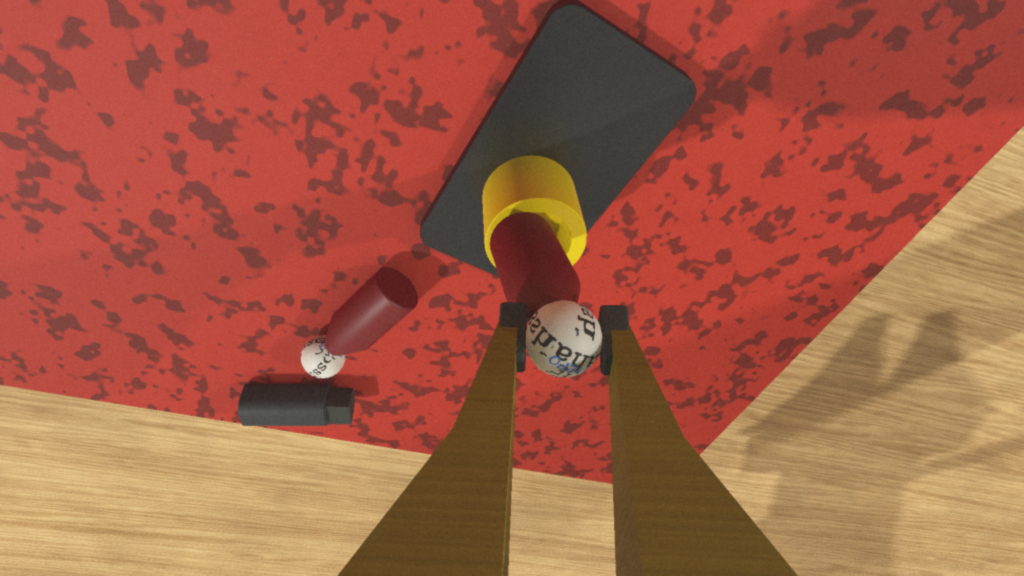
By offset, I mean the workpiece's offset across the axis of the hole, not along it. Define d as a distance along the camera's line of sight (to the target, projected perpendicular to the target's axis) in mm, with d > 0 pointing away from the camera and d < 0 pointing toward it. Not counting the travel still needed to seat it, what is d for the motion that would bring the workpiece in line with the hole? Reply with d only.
5

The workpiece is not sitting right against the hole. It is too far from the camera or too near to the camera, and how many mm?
Too near to the camera, by 5 mm.

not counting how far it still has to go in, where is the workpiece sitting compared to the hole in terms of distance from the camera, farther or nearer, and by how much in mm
nearer, 5 mm

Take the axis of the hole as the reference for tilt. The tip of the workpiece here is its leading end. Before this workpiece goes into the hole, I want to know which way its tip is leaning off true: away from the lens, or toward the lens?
Away from the lens

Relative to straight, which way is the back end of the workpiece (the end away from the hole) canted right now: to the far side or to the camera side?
Camera side

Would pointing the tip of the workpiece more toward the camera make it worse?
No

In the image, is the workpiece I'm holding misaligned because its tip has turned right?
No

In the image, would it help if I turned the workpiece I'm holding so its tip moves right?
Yes

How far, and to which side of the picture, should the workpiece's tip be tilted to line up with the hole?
8° to the right

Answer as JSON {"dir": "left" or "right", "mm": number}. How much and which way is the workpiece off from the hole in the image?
{"dir": "left", "mm": 4}
